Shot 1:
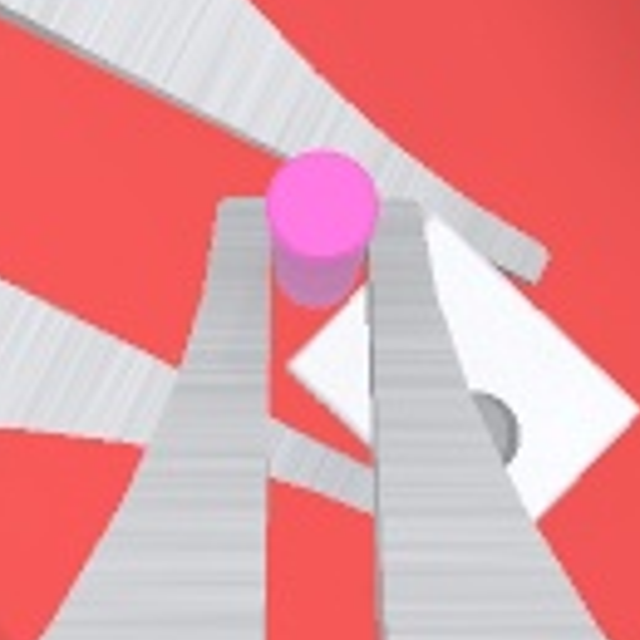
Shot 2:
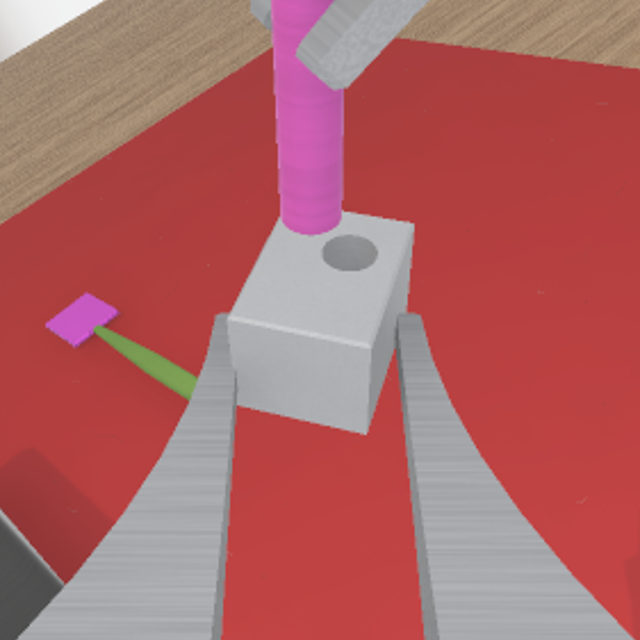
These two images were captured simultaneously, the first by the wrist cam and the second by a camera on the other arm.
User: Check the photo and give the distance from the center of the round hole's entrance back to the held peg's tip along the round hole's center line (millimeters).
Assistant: 25.5

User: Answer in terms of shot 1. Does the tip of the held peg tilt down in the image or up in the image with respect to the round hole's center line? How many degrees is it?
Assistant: 0 deg

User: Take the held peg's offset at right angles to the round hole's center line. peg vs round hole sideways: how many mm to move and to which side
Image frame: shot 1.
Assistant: 17.5 mm, right

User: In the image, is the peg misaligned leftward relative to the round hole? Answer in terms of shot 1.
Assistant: Yes

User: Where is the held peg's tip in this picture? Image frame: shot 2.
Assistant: (311,217)

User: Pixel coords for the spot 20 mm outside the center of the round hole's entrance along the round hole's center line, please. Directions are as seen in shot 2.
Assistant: (352,151)

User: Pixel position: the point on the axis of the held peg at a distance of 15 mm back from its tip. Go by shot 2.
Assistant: (309,115)

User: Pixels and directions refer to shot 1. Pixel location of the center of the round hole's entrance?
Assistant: (476,435)

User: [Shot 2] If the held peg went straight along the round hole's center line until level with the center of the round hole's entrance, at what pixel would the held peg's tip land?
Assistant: (313,353)

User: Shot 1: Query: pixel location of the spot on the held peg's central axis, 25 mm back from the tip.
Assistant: (318,241)

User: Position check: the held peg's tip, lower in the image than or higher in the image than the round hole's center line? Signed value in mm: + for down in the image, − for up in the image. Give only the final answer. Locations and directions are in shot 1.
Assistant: -16.0

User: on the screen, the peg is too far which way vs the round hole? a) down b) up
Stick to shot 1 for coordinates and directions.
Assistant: b

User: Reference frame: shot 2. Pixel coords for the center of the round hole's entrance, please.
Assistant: (349,252)

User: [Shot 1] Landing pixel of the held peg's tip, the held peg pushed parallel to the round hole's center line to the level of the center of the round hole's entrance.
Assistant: (314,287)

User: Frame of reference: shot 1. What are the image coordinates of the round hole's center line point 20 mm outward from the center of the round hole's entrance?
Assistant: (495,435)

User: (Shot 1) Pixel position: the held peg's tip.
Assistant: (316,267)

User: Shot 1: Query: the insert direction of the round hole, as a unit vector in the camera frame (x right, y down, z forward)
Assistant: [0.00, 0.07, 1.00]
